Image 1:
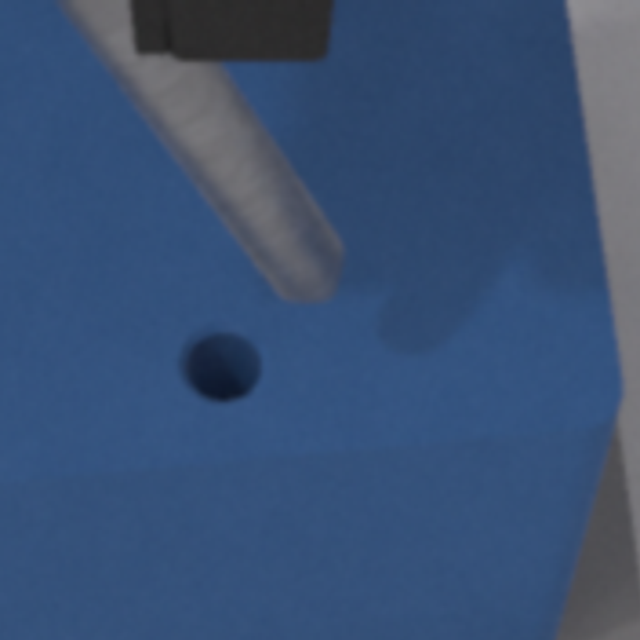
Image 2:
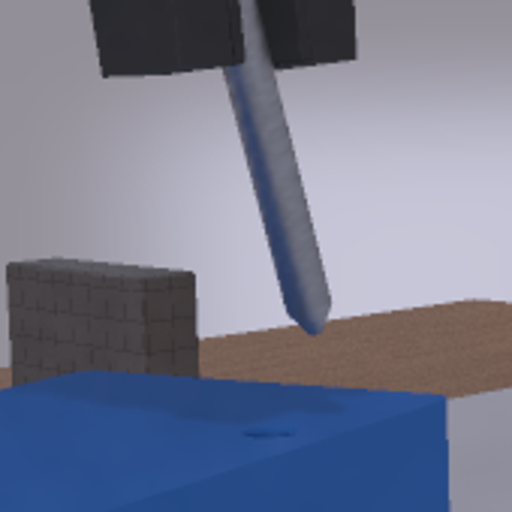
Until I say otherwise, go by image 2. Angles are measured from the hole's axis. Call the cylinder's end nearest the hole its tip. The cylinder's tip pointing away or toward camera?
away
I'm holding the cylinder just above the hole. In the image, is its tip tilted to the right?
Yes
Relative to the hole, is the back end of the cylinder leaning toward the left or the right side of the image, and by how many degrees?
Toward the left side, 11 degrees
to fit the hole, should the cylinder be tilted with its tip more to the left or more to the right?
left
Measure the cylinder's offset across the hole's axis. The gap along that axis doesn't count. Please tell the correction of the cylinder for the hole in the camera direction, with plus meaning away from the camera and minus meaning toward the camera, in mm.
-5.7 mm
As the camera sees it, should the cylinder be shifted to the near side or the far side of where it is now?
the near side
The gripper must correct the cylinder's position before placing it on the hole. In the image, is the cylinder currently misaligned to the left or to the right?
To the right
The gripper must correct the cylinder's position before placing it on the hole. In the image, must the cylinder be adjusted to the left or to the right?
To the left
